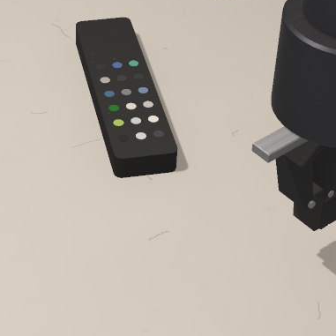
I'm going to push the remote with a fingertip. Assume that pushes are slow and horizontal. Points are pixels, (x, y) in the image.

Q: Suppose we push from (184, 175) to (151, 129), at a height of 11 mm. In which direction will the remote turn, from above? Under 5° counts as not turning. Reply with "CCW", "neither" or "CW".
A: neither
